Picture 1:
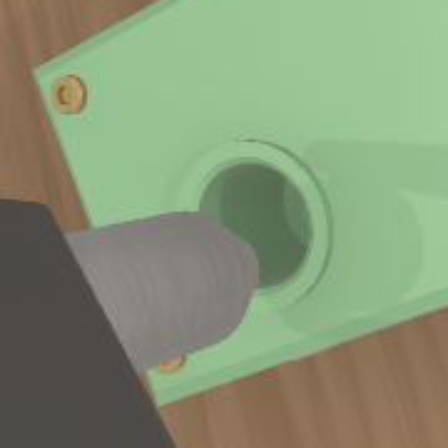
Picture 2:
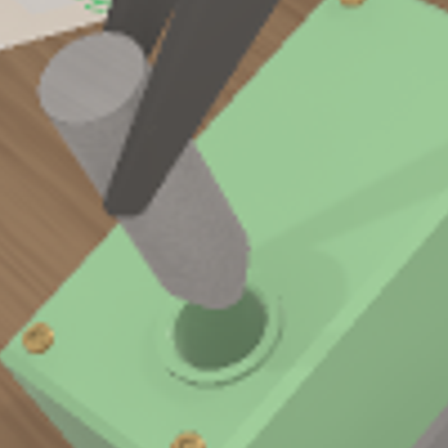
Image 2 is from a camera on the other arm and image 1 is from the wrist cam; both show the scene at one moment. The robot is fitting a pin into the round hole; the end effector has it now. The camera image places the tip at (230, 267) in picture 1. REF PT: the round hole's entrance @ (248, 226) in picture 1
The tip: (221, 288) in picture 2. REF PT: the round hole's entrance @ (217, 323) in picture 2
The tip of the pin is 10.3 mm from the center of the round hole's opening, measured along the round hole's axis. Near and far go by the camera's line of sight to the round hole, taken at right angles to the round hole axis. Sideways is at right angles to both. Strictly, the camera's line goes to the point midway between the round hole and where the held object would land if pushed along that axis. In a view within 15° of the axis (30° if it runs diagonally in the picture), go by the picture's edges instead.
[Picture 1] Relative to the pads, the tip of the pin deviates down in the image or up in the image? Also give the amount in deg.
Down, 1°
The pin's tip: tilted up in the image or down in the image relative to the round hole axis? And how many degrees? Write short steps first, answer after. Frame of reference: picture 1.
Tip at (230, 267)
20 mm back along its center line: (122, 298)
If it were straight, that would be at (123, 302)
The difference has a component of 4.7 px up in the image
At about 11.17 px/mm, that's 4.7 / 11.17 = 0.4 mm
Its tail end leans asin(0.4 / 20) = 1° that way, so its tip points down in the image
=> Down, 1°
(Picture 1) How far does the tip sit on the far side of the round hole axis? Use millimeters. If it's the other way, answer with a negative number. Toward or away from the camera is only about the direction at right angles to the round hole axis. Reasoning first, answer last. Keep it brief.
Picture 1: tip at (230, 267), round hole at (248, 226)
Picture 2: tip at (221, 288), round hole at (217, 323)
Let g be the gap along the axis, d the offset away from picture 1's camera, and s the offset downward in picture 1
s ≈ 3.5 mm
In picture 1 it looks 3.0 mm out along the axis: 0.49 g + 0.87 d - 0.02 s = 3.0
In picture 2 it looks 3.7 mm out along the axis: 0.59 g - 0.21 d - 0.78 s = 3.7
Solving: g = 10.1 mm, d = -2.2 mm
=> -2.2
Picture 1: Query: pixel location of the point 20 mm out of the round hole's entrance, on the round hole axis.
(152, 254)
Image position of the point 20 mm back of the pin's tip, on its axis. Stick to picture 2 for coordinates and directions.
(171, 207)
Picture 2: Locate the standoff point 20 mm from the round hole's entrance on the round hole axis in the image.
(170, 249)
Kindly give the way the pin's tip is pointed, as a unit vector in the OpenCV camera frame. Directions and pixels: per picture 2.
[0.32, 0.55, 0.77]
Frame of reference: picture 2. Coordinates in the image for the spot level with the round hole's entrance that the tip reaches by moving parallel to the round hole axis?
(244, 325)
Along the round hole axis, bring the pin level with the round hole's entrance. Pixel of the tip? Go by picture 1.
(276, 252)
